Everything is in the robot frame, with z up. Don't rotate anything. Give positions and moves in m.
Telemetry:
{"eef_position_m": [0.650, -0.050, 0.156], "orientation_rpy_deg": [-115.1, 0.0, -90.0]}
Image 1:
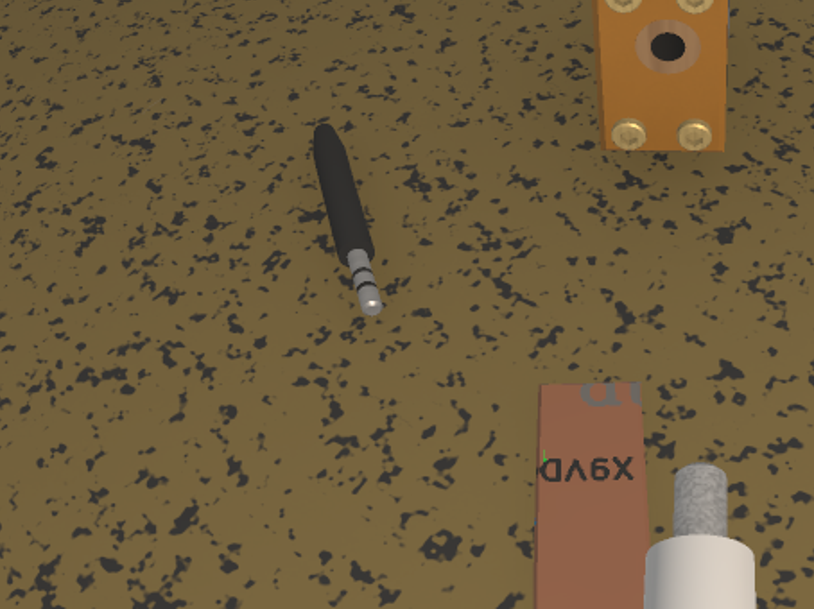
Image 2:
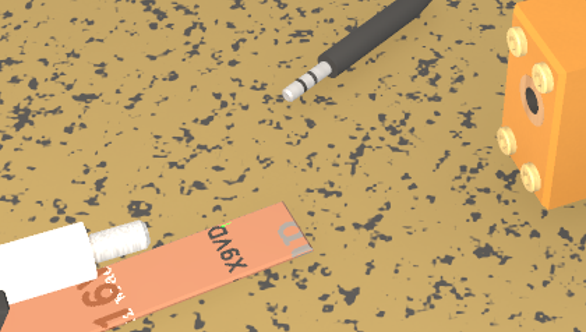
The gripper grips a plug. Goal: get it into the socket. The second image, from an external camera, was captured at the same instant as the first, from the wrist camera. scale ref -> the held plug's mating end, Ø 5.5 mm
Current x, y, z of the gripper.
[0.650, -0.050, 0.156]

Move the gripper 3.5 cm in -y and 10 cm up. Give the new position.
[0.650, -0.085, 0.256]
